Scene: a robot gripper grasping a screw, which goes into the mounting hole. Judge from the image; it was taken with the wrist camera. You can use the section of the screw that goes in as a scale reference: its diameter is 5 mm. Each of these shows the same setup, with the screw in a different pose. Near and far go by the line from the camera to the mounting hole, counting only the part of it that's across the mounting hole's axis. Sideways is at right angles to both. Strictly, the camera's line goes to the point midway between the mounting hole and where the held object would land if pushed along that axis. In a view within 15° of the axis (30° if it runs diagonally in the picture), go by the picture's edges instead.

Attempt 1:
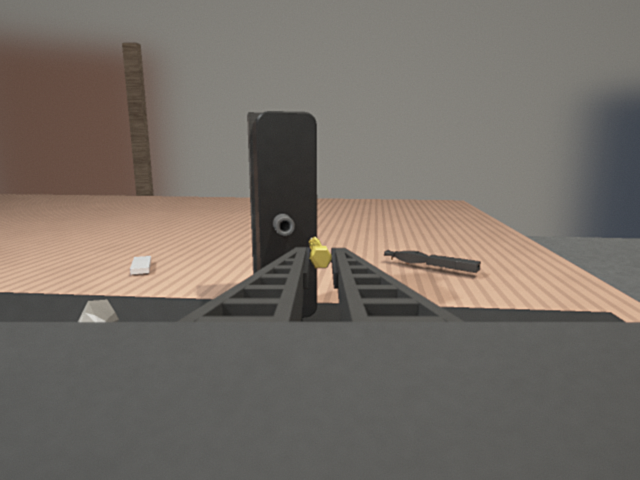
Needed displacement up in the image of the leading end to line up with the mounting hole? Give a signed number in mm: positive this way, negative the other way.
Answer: 0.9

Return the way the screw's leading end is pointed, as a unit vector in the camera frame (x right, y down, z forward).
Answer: [-0.10, -0.20, 0.97]

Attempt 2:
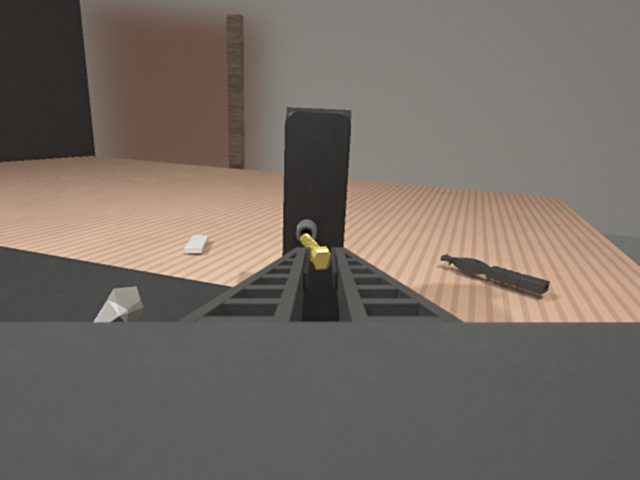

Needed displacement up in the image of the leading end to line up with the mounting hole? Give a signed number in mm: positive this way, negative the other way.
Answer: -3.8

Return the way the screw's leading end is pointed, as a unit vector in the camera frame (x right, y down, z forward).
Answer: [-0.25, -0.28, 0.93]

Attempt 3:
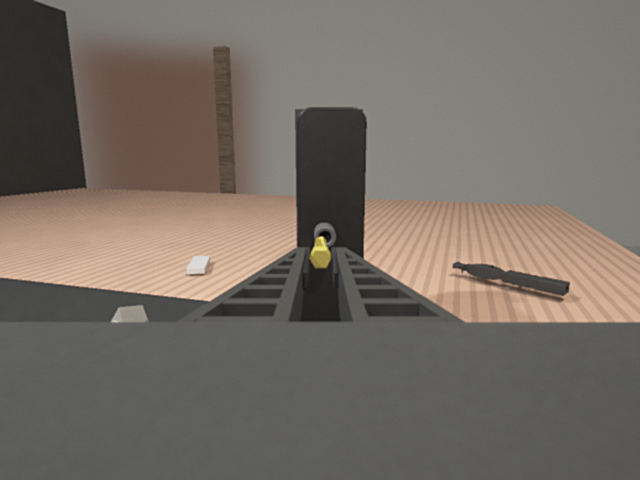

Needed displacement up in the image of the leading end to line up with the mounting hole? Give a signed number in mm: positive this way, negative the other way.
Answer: 0.1

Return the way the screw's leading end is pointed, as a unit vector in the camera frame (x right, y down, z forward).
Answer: [0.00, -0.22, 0.98]

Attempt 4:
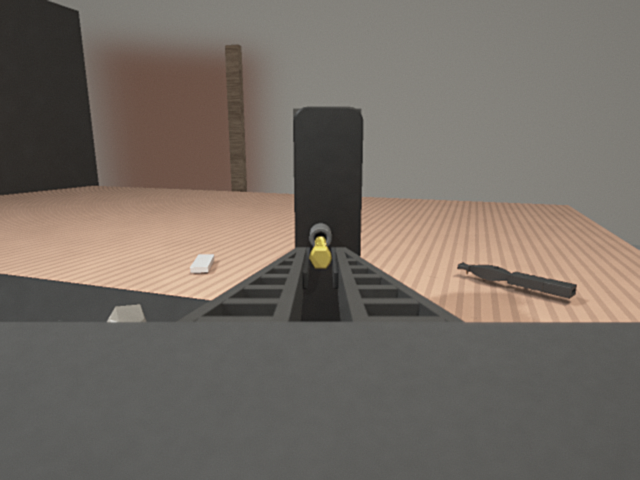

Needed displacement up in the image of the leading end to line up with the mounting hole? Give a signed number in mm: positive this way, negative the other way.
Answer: 0.0

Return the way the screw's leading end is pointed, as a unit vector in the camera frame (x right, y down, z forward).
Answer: [0.00, -0.22, 0.98]

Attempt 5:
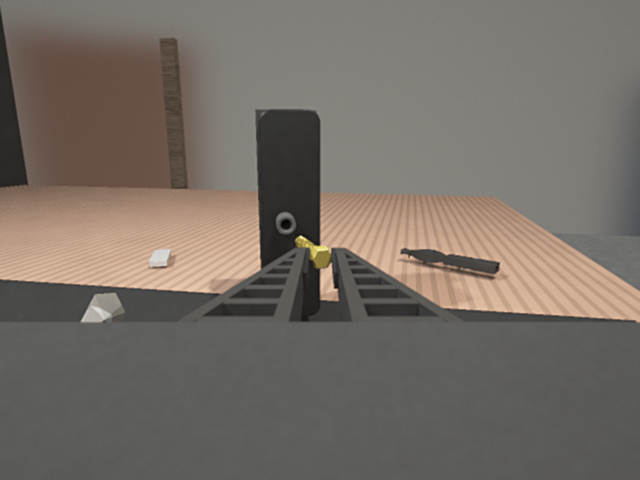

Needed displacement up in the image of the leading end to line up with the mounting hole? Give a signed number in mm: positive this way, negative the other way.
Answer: 0.5

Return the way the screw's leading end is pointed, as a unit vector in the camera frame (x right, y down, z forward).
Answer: [-0.34, -0.22, 0.91]

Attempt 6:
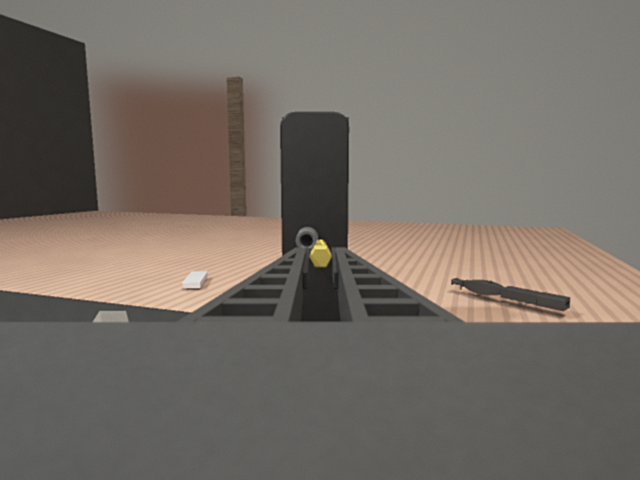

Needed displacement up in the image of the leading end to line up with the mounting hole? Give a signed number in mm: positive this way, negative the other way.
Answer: 0.9

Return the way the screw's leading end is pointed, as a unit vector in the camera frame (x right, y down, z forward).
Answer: [0.00, -0.15, 0.99]

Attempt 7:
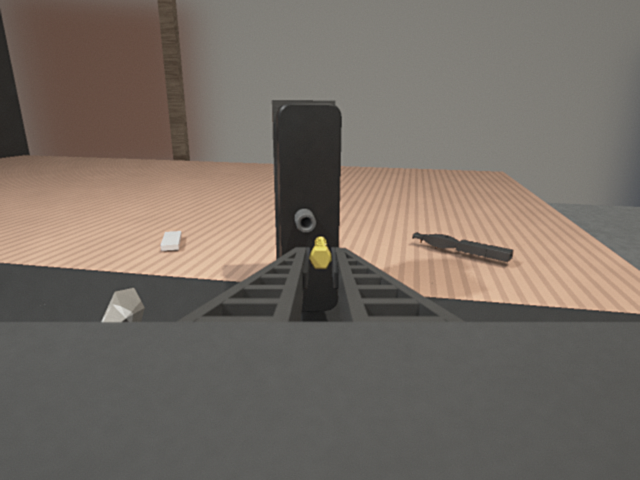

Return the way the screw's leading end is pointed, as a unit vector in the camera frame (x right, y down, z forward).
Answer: [0.00, -0.22, 0.98]

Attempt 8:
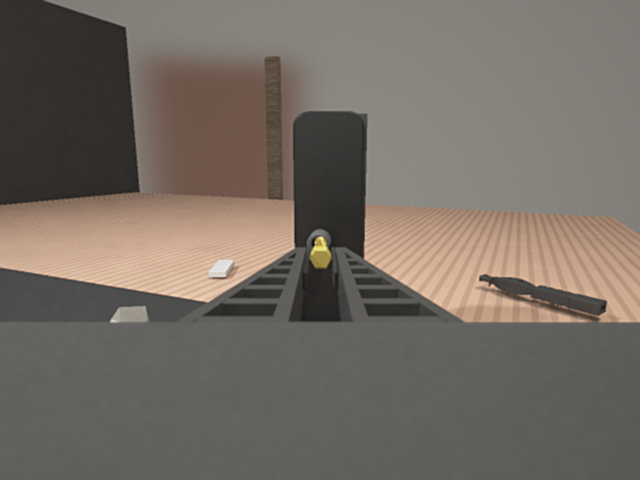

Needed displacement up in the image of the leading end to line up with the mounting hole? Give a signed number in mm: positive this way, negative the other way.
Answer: -1.9

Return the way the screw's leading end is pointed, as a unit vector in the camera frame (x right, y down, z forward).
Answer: [0.00, -0.22, 0.98]
